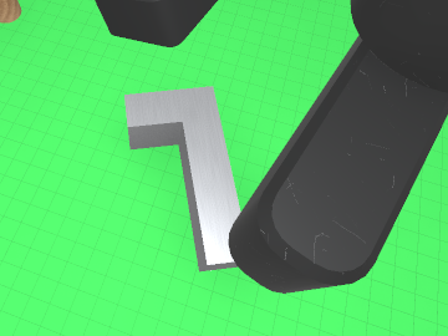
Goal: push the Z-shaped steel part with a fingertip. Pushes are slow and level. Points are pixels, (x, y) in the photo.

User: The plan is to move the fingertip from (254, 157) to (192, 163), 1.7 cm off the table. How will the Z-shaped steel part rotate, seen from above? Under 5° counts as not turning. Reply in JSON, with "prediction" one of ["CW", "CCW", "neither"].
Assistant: {"prediction": "CCW"}

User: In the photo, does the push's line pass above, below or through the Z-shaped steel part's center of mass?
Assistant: Above it

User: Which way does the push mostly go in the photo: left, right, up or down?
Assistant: left
